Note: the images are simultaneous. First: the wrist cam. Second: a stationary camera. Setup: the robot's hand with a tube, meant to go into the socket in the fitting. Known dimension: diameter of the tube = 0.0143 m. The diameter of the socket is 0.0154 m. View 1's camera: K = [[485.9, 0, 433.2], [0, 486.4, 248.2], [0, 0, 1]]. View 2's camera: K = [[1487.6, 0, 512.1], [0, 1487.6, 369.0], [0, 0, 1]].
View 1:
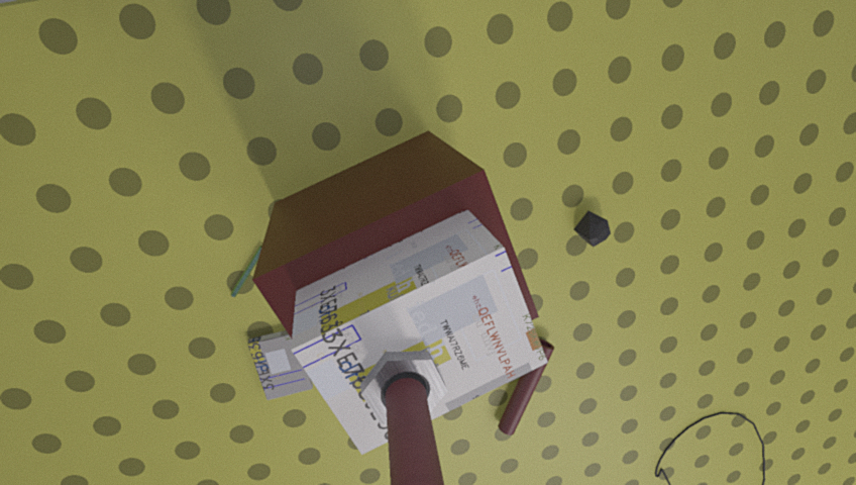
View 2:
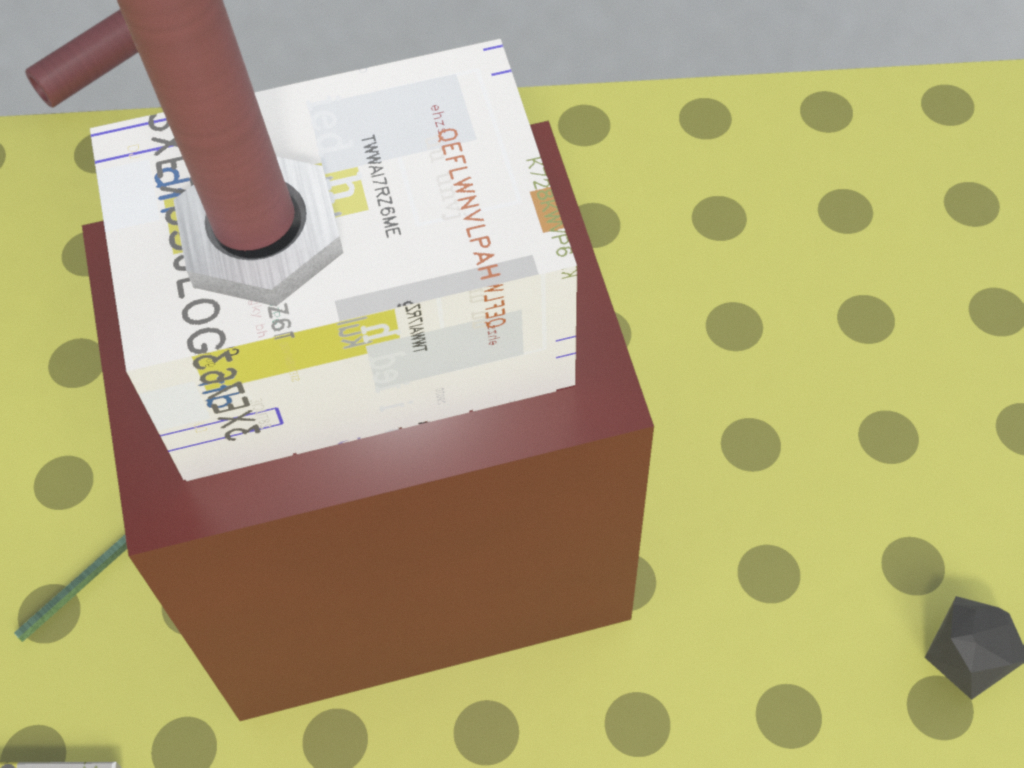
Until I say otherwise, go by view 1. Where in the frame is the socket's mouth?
(405, 392)
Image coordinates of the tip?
(405, 396)
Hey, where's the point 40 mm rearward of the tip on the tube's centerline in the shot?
(417, 482)
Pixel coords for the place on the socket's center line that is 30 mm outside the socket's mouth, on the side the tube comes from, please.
(422, 457)
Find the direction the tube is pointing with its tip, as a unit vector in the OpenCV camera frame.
[-0.13, -0.29, 0.95]
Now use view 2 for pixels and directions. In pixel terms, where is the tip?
(253, 217)
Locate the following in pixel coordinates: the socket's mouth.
(255, 217)
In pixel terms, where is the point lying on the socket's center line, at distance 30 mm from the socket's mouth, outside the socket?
(220, 105)
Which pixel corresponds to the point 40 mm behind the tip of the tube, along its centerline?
(187, 43)
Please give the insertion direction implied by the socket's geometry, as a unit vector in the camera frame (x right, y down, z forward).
[0.03, 0.49, 0.87]
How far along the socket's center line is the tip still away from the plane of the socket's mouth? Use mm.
1.0 mm
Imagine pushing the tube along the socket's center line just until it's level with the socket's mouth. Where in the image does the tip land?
(254, 221)
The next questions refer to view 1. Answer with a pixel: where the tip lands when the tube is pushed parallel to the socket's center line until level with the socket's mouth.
(405, 394)
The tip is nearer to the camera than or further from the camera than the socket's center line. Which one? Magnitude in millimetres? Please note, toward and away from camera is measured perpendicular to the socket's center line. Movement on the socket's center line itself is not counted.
further, 0.7 mm
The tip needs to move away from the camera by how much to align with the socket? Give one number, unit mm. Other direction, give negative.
-0.7
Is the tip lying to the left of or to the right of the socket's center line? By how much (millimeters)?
left, 0.2 mm
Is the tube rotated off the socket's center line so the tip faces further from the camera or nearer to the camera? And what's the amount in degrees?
further, 6°
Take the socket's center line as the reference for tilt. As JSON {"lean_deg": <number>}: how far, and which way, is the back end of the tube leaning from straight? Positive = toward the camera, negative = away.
{"lean_deg": 6}
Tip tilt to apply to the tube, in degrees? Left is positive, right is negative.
+4°
